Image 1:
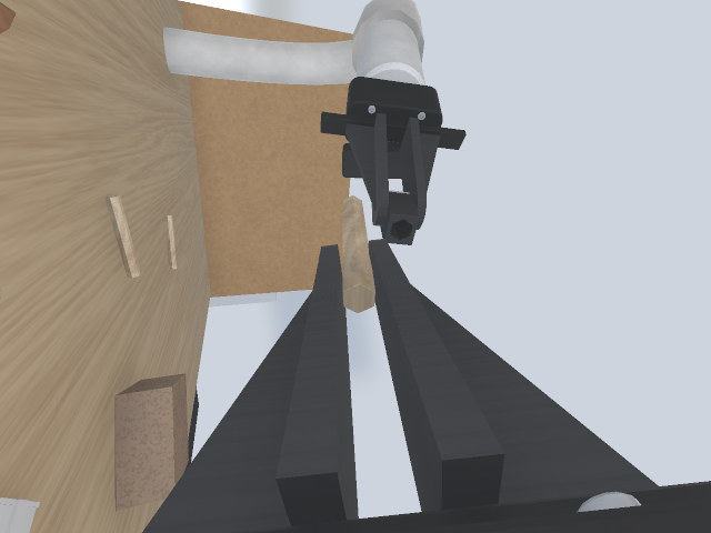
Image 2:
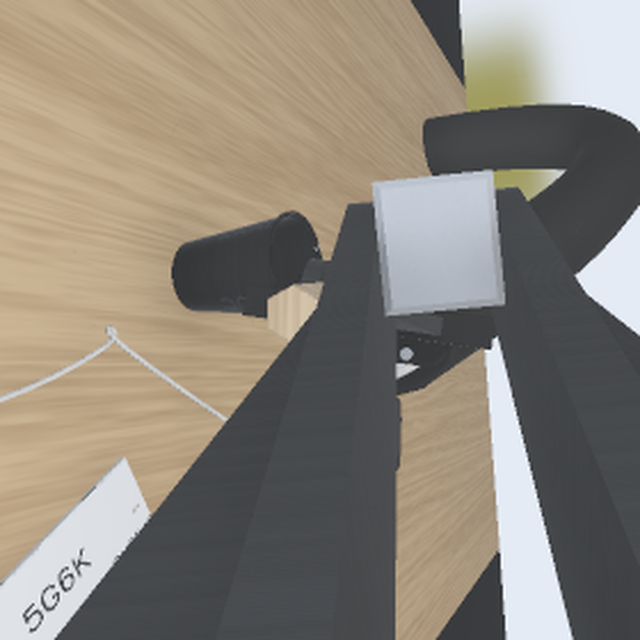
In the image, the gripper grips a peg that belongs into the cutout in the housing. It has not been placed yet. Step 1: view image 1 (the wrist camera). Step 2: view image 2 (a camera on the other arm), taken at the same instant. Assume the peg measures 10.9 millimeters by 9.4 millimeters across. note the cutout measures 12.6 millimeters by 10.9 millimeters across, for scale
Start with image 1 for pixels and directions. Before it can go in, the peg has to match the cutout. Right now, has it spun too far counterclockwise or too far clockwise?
counterclockwise
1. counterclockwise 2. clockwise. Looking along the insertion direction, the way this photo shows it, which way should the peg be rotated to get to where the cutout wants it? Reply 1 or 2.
2
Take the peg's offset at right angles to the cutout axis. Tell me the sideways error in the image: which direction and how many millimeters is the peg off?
Left, 22.1 mm
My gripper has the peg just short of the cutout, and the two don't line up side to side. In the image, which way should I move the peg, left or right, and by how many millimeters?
Right, 22.1 mm
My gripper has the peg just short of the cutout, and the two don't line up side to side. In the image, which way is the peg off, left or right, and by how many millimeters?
Left, 22.1 mm
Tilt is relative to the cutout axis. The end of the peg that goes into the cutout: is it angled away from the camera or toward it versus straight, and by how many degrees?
Away from the camera, 4.3°
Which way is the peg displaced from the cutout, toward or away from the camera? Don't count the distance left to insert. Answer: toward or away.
toward
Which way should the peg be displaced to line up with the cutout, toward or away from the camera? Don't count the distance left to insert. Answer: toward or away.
away
